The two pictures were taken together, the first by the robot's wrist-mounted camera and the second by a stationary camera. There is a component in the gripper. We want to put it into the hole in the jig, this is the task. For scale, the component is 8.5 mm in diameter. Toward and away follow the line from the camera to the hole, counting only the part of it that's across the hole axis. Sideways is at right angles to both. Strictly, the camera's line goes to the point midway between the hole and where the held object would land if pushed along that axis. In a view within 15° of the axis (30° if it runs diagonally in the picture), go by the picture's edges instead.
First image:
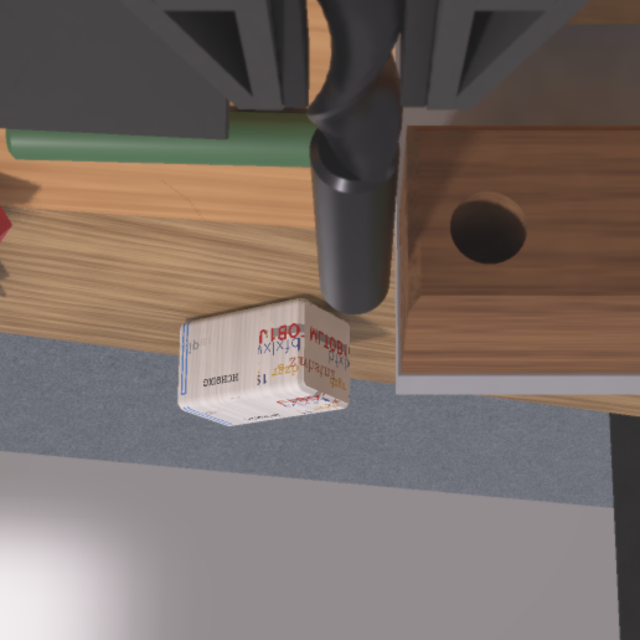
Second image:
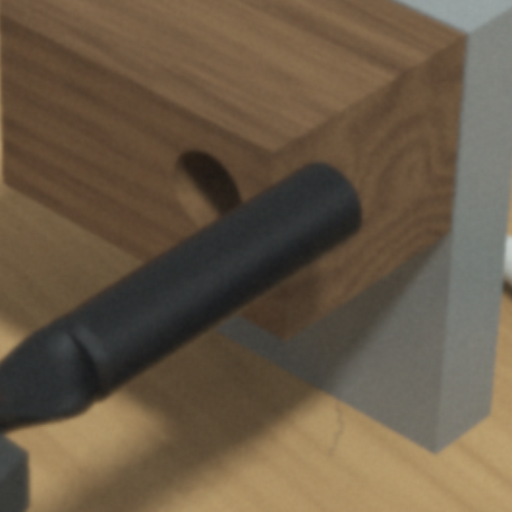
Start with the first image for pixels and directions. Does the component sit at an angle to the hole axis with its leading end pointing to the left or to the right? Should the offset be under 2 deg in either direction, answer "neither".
neither

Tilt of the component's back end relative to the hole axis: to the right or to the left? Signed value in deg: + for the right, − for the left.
0

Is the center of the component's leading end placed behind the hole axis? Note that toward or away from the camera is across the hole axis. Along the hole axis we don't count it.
no

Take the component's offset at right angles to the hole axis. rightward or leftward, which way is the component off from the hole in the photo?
leftward

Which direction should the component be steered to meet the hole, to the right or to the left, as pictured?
It should be steered to the right.
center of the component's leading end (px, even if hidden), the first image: (354, 283)
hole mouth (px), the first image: (488, 227)
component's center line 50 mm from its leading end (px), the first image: (354, 69)
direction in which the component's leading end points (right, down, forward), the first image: [0.00, 0.22, 0.97]
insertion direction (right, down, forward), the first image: [0.00, 0.22, 0.97]
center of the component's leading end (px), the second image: (334, 198)
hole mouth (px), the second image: (207, 193)
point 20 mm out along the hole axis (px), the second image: (69, 277)
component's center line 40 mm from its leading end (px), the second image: (41, 384)
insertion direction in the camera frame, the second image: [0.70, -0.42, 0.58]
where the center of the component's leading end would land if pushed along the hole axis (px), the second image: (335, 197)
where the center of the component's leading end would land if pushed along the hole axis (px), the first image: (354, 284)

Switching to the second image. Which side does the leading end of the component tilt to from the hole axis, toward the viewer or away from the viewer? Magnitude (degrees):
0 deg
